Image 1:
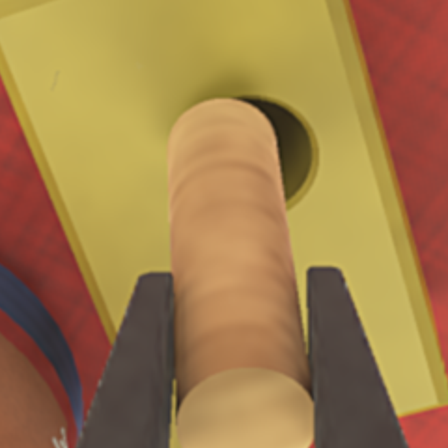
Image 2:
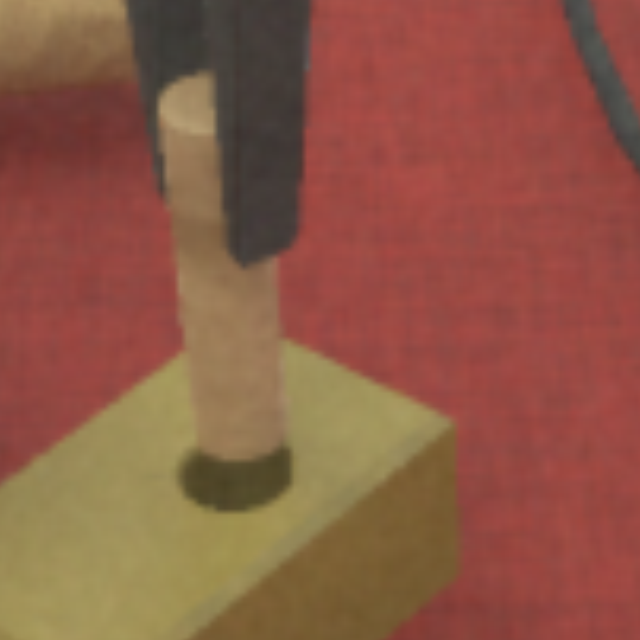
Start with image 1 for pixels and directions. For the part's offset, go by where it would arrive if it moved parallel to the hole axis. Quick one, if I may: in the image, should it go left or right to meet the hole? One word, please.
right
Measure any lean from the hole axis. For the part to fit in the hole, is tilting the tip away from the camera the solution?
Yes
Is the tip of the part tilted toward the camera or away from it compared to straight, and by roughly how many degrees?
Toward the camera, 2°
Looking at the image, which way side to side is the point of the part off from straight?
Left
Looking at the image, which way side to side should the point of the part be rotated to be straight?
Right
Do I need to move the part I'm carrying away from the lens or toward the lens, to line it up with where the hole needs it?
I need to move it away from the lens.
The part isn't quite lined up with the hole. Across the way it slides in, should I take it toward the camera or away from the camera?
away
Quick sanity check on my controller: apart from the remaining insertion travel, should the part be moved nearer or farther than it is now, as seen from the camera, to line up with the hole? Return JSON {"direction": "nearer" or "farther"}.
{"direction": "farther"}
